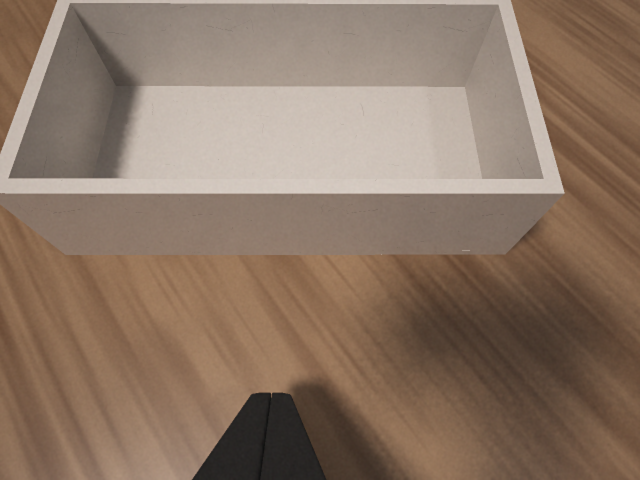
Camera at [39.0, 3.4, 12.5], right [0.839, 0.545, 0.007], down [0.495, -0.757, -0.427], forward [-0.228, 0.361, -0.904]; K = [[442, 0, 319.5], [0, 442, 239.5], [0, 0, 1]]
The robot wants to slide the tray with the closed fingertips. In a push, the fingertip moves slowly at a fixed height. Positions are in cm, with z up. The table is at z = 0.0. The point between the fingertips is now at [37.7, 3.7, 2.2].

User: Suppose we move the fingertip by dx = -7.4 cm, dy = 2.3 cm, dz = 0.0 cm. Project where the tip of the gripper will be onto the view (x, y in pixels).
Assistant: [102, 171]

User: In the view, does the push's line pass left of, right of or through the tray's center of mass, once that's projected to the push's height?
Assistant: Left of it

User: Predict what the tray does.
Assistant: It slides, and turns clockwise by about 10° (seen from above).
